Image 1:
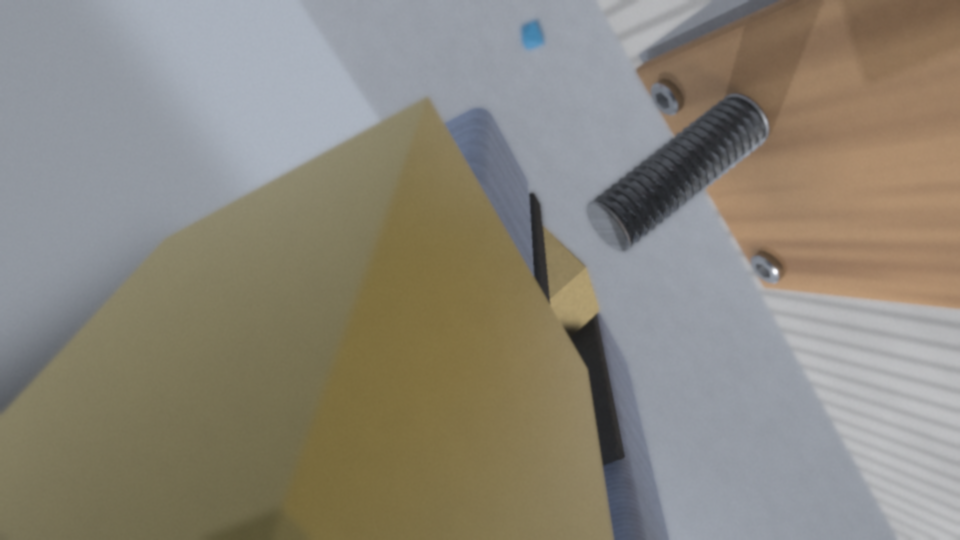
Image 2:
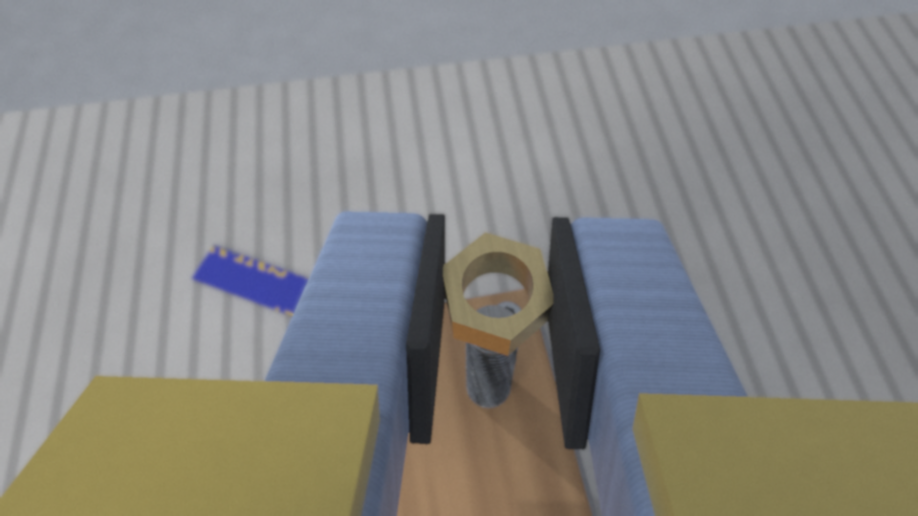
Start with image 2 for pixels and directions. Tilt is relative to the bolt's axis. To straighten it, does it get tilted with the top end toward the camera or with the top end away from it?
Top away
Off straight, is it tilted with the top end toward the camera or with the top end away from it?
Top toward
